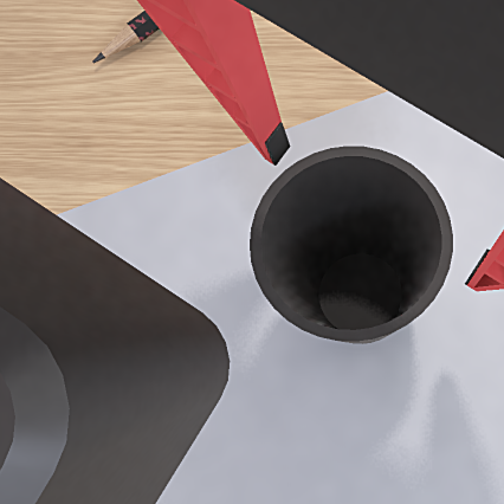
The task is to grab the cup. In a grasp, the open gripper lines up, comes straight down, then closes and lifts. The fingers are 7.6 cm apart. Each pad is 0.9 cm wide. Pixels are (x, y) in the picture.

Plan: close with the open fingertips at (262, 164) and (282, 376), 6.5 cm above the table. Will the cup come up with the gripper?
No
